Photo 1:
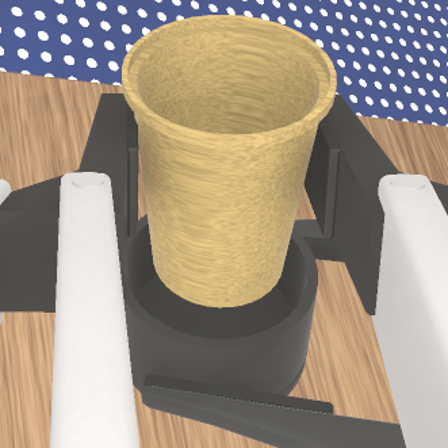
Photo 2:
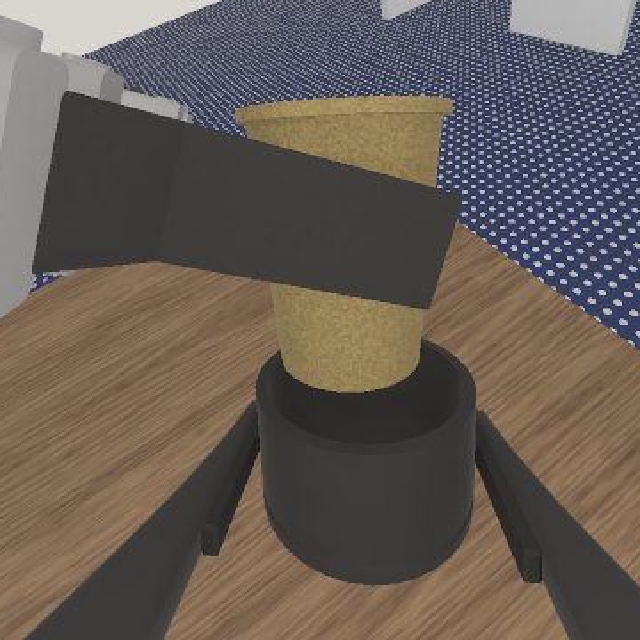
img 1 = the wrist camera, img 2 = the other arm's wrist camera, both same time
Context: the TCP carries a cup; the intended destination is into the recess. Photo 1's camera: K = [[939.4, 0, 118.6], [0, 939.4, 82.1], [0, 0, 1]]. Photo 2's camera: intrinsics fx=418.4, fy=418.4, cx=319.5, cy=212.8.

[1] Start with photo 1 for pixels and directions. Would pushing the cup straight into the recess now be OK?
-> Yes. It's lined up and straight, so guide it straight in.
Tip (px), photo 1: x=217, y=257
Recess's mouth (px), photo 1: x=215, y=266
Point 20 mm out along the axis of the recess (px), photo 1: x=220, y=191
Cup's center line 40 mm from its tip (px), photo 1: x=227, y=89
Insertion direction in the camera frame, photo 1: [0.02, 0.81, 0.59]
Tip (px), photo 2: x=349, y=352
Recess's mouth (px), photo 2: x=363, y=375
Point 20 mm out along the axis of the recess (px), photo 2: x=360, y=273
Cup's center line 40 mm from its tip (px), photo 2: x=342, y=131
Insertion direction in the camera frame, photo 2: [0.04, 0.98, 0.18]
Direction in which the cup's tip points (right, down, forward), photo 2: [0.04, 0.98, 0.17]
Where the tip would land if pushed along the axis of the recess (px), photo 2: x=350, y=377
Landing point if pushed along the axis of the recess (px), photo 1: x=216, y=275
